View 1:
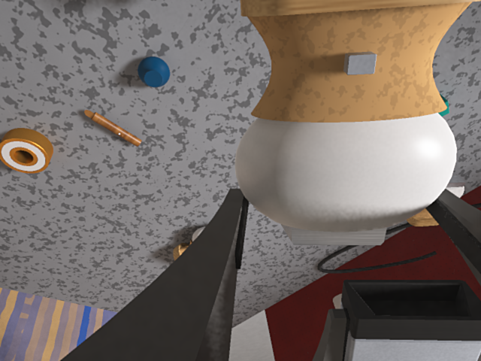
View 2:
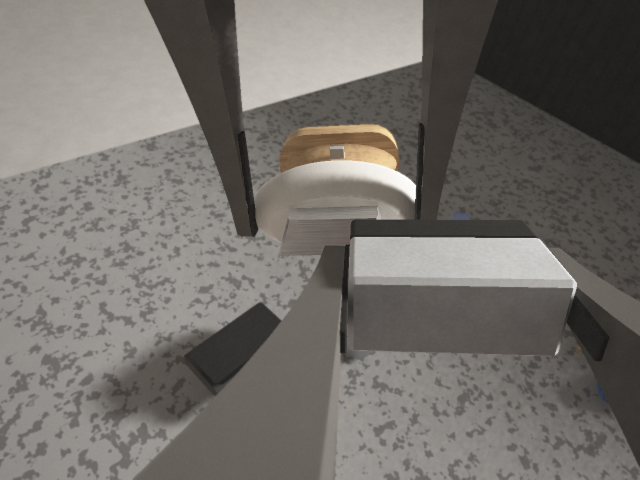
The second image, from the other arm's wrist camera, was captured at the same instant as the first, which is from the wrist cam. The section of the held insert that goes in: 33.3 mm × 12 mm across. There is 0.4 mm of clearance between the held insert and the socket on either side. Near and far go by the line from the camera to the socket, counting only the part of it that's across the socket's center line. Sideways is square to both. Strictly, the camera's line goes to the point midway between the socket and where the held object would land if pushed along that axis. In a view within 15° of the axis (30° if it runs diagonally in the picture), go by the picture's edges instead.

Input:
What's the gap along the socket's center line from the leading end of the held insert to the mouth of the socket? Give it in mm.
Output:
20.1 mm
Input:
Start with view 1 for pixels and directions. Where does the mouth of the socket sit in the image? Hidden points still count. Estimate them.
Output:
[413, 298]
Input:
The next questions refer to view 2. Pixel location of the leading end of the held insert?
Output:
[333, 237]
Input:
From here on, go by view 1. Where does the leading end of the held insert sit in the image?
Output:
[333, 232]
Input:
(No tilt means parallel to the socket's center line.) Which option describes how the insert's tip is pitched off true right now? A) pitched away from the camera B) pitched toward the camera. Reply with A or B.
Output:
A
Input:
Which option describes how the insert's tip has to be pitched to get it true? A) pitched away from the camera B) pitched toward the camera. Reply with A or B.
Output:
B
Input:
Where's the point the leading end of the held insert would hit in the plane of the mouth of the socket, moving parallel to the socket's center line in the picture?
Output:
[328, 284]
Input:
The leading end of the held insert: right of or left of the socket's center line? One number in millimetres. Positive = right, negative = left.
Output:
-24.7
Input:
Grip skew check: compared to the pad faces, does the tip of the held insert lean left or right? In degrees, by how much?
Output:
1 degree right
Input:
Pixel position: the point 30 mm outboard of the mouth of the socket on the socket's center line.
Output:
[435, 212]
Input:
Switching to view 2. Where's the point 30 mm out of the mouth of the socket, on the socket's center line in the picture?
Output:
[418, 205]
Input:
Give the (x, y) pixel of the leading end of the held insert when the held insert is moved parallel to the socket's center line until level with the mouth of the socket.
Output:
[329, 272]
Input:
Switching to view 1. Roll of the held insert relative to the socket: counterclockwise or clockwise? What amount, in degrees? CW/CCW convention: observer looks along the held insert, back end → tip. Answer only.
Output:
2 degrees clockwise
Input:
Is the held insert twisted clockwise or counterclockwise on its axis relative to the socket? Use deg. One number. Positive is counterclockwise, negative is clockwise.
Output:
-2
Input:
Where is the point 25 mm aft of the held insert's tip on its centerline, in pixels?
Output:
[340, 155]
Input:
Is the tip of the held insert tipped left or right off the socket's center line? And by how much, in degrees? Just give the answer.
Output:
1 degree left
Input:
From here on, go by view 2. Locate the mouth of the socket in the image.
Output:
[433, 252]
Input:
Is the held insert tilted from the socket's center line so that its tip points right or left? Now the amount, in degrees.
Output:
1 degree right
